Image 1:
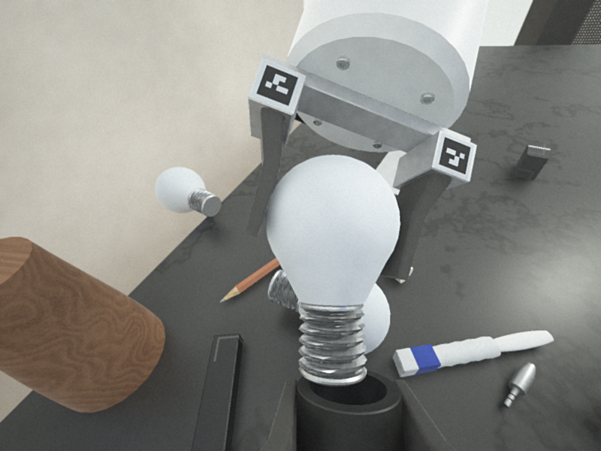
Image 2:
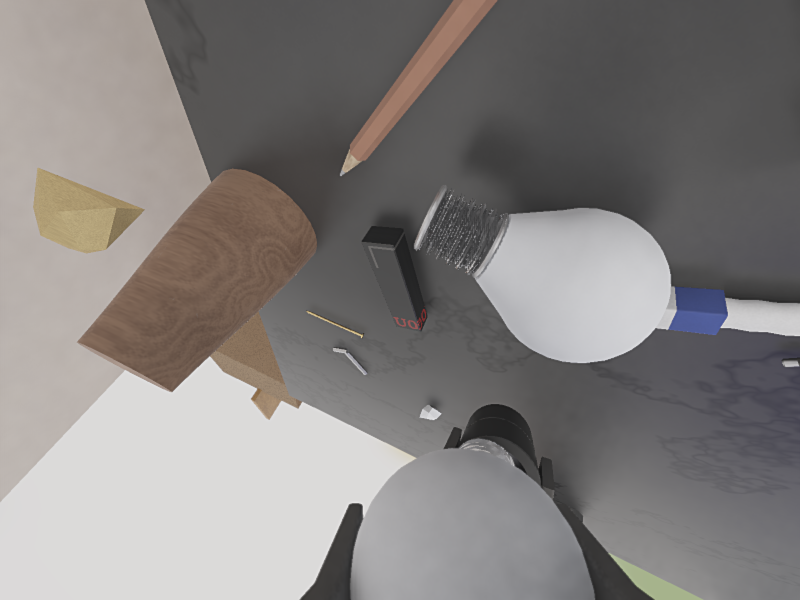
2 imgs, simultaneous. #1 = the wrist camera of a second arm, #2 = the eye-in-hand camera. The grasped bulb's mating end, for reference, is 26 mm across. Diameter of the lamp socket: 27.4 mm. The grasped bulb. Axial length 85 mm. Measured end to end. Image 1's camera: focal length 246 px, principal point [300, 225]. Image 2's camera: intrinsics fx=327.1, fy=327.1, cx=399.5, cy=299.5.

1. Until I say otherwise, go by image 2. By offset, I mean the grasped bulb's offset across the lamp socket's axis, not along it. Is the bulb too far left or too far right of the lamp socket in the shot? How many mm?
Left, 4.7 mm
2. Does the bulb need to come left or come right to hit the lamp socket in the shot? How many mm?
Right, 4.7 mm
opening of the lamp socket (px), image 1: [347, 384]
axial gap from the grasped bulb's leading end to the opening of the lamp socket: 2.5 mm
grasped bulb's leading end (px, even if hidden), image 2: [483, 469]
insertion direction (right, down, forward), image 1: [-0.01, 0.98, -0.19]
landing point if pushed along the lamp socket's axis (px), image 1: [332, 379]
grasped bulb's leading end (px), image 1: [332, 372]
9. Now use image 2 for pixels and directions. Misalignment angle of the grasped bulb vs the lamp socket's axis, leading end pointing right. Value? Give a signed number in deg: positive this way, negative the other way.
0
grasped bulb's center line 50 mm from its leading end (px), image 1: [330, 241]
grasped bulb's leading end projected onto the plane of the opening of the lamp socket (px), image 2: [483, 466]
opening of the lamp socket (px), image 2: [493, 481]
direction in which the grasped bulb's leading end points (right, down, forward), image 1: [-0.01, 0.98, -0.19]
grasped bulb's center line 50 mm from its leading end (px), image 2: [469, 550]
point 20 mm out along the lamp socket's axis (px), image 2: [491, 507]
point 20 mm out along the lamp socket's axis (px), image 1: [345, 326]
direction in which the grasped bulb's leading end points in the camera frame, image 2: [0.32, 0.06, 0.95]
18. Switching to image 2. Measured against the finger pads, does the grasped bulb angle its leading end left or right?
right
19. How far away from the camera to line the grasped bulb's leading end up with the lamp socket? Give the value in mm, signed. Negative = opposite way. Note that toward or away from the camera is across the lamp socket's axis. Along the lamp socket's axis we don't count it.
+4.6
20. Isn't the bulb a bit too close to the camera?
Yes
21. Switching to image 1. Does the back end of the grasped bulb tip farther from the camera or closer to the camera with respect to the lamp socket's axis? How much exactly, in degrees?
0°
